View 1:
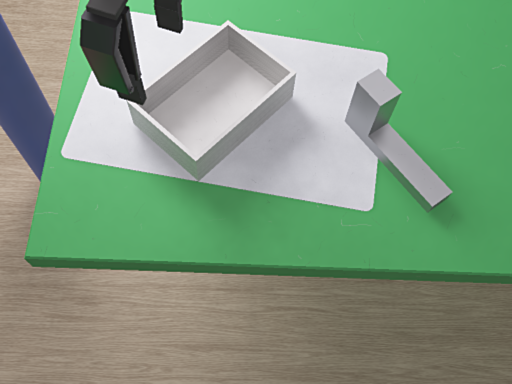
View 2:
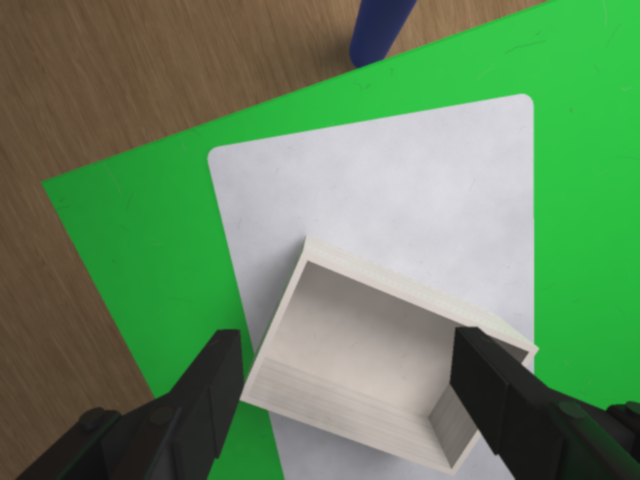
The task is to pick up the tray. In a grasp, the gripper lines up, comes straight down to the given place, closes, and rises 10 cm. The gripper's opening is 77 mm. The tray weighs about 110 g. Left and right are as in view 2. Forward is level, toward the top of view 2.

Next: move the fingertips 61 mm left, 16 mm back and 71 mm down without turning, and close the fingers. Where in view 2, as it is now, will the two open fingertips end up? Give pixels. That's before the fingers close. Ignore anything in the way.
(173, 310) and (298, 309)

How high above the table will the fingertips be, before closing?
23 mm

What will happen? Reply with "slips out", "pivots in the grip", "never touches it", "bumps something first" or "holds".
holds

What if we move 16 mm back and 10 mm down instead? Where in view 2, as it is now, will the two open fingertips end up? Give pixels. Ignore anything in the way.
(251, 375) and (436, 373)

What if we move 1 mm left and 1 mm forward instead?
(239, 356) and (449, 354)

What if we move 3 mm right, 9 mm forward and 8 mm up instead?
(244, 349) and (475, 346)

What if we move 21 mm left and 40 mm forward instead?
(171, 253) and (400, 251)

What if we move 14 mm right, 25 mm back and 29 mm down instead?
(290, 365) and (449, 363)

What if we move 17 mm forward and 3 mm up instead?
(237, 318) and (461, 316)

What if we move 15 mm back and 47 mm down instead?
(266, 329) and (409, 328)

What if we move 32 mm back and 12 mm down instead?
(254, 405) and (432, 403)
